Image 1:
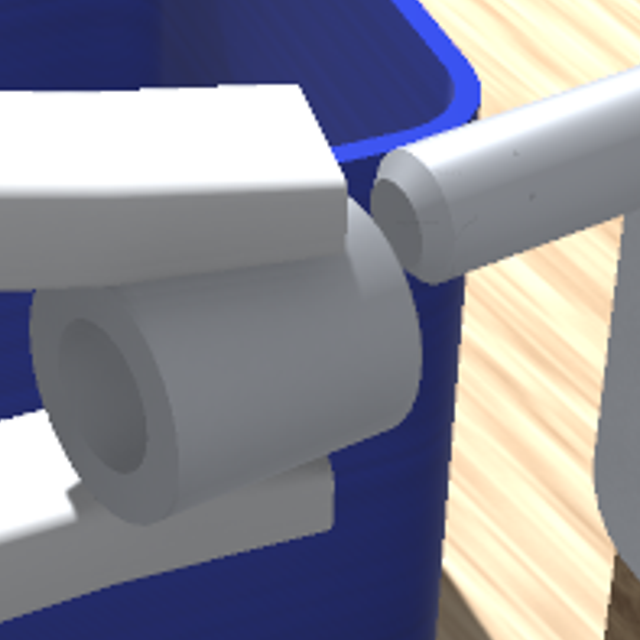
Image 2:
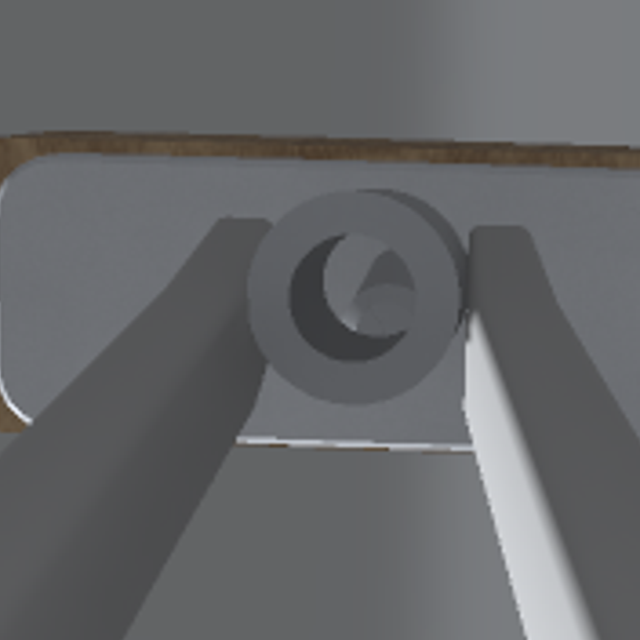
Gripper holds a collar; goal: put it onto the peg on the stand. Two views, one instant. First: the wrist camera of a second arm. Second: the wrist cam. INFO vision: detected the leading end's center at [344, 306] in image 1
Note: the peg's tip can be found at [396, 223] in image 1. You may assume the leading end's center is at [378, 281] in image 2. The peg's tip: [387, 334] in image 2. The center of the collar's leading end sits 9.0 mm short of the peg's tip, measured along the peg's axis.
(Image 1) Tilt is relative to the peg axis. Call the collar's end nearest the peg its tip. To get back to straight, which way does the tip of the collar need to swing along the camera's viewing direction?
Toward the camera
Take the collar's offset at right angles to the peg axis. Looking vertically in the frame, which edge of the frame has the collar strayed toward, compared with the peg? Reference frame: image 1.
The bottom edge
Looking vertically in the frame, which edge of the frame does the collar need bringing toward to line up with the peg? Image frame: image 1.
The top edge
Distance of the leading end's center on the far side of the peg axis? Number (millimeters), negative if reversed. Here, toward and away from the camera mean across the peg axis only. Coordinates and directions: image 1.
-5.5
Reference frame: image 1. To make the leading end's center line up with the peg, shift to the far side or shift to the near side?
Far side
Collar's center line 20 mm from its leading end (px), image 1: [108, 394]
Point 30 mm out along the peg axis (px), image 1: [37, 351]
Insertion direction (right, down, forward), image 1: [0.85, -0.34, 0.40]
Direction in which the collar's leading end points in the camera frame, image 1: [0.82, -0.33, 0.47]
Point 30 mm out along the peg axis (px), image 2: [368, 393]
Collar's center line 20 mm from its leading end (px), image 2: [352, 298]
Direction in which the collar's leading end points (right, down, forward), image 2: [0.00, -0.01, 1.00]
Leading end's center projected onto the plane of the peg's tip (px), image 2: [383, 270]
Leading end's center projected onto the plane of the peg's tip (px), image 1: [449, 267]
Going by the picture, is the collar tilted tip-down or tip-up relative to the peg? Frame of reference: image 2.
tip-down
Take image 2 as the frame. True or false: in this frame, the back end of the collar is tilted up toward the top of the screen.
True
